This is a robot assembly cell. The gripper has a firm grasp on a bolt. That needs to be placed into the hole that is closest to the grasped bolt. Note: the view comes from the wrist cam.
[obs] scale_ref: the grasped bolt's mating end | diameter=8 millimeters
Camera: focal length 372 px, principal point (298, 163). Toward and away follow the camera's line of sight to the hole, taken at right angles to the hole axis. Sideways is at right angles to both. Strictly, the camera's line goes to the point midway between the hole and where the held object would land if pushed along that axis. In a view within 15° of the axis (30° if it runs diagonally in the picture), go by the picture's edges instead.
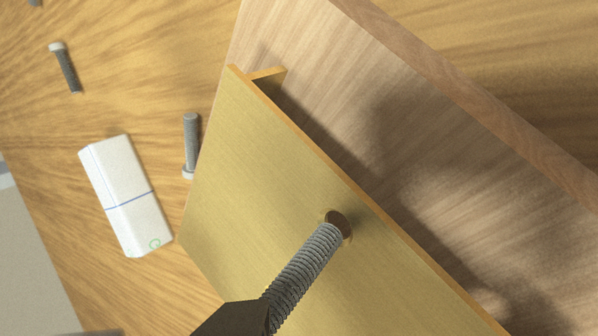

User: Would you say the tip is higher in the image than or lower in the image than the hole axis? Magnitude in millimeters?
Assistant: lower, 0.6 mm

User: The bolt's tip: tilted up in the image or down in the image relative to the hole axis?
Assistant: up

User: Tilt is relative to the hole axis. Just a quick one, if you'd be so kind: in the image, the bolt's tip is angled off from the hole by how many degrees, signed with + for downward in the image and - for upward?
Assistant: -11°

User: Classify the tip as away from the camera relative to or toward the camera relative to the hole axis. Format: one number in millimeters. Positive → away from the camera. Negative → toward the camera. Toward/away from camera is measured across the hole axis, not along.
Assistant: -0.4

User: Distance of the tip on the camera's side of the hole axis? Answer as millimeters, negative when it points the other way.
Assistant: 0.4
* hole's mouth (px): (334, 227)
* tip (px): (331, 233)
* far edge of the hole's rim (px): (326, 234)
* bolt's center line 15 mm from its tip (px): (300, 272)
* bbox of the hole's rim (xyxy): [321, 212, 348, 242]
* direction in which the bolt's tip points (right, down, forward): [0.56, -0.53, 0.64]
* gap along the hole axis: 2.5 mm
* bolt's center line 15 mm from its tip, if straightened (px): (295, 262)
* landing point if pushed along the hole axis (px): (336, 228)
